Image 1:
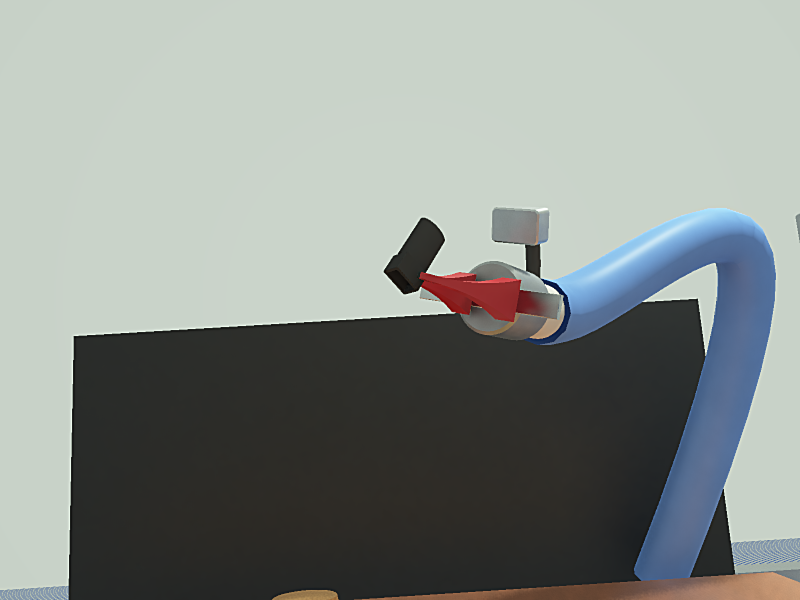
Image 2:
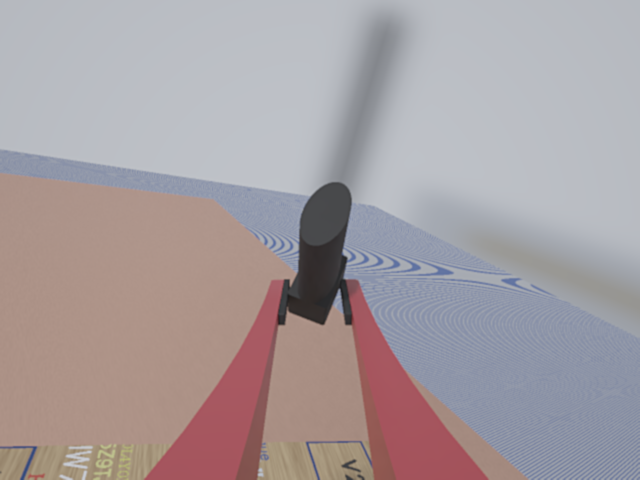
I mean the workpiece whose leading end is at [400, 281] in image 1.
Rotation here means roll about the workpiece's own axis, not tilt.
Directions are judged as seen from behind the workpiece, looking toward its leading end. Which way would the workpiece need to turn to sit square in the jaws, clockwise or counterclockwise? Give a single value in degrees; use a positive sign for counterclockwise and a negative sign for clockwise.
22
